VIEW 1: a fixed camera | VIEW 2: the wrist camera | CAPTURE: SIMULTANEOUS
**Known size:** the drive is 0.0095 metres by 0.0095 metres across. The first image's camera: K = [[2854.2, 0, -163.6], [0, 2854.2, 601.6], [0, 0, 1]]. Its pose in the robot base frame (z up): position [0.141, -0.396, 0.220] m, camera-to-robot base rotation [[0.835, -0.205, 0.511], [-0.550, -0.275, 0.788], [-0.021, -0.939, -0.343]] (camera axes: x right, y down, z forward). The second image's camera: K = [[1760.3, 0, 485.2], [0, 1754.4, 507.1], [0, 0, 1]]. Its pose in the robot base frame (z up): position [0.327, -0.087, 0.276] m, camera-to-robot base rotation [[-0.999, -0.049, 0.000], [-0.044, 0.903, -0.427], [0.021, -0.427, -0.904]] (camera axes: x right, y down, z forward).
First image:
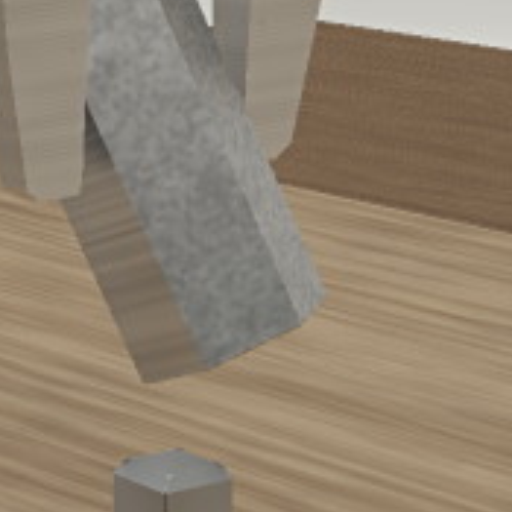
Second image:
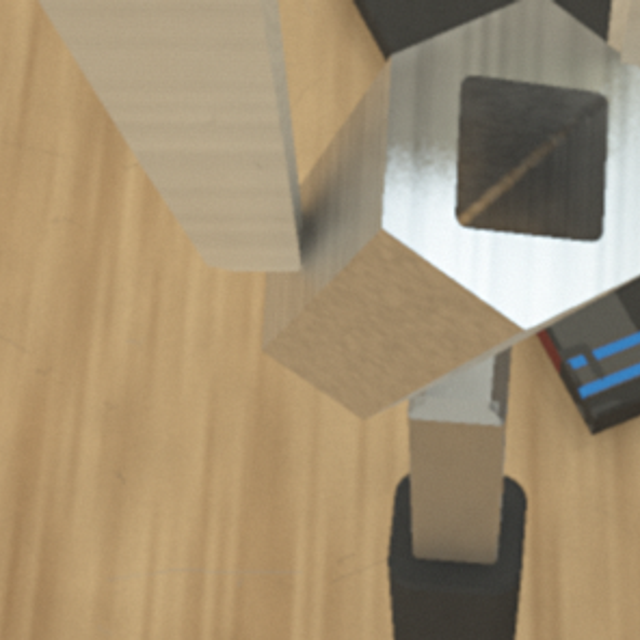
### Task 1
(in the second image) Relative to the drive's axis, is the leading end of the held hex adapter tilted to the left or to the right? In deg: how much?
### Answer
left, 14°

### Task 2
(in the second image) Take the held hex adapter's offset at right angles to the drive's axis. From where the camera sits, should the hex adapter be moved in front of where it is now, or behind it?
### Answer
in front

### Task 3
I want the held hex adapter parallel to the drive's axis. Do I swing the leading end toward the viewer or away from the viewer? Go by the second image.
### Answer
toward

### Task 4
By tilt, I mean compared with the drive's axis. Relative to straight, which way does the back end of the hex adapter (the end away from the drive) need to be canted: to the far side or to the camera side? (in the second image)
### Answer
Far side

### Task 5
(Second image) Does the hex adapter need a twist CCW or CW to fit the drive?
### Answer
It needs a 5° twist CW.

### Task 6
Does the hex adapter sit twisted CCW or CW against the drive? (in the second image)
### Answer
It sits twisted 5° CCW.
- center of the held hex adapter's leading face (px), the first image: (236, 341)
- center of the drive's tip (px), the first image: (173, 460)
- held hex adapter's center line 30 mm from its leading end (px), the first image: (120, 84)
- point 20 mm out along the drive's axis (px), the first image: (177, 277)
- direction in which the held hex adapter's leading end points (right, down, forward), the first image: [0.43, 0.88, 0.18]
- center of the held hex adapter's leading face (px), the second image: (369, 301)
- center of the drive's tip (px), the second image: (460, 370)
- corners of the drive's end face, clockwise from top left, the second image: (423, 332), (503, 338), (498, 409), (416, 403)
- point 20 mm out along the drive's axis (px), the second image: (462, 255)
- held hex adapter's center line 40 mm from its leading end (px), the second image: (492, 194)
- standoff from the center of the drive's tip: 11.7 mm
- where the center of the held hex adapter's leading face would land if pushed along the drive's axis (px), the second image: (373, 366)
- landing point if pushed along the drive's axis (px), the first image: (233, 446)

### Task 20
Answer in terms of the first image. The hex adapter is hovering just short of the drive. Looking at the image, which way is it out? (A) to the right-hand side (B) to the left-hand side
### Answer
A

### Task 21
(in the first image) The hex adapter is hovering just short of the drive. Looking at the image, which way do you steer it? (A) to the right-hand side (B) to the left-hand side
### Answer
B
